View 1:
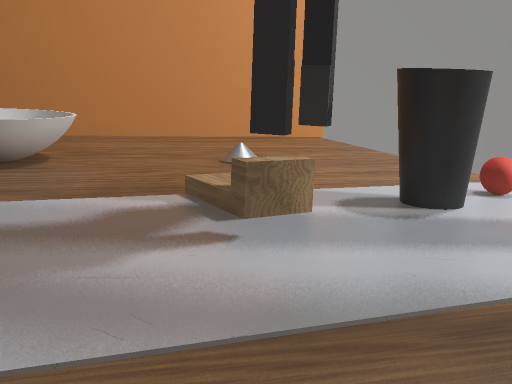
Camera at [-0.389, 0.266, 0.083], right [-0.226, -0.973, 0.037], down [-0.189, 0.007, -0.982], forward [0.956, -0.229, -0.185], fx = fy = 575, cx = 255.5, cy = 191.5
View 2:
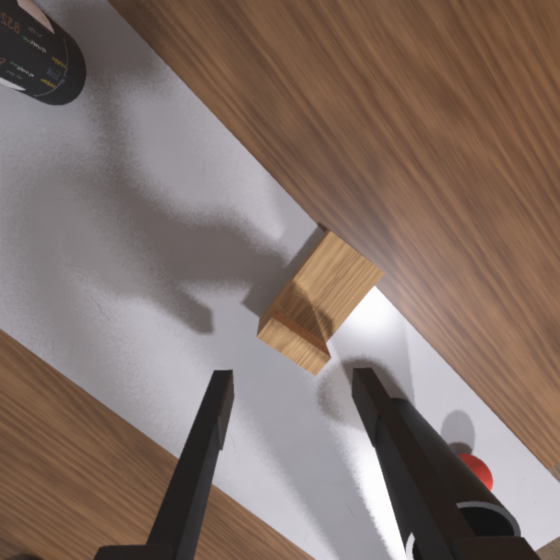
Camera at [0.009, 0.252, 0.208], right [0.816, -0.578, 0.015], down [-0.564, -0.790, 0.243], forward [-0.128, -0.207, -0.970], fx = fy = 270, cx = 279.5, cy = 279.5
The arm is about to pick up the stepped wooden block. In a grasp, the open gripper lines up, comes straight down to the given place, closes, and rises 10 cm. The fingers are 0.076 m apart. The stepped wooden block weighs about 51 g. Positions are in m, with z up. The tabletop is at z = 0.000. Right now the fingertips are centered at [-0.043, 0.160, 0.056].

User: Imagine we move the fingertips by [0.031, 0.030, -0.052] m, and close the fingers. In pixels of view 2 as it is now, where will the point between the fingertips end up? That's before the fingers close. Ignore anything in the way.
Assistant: [299, 296]

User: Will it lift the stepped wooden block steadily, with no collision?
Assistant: No.
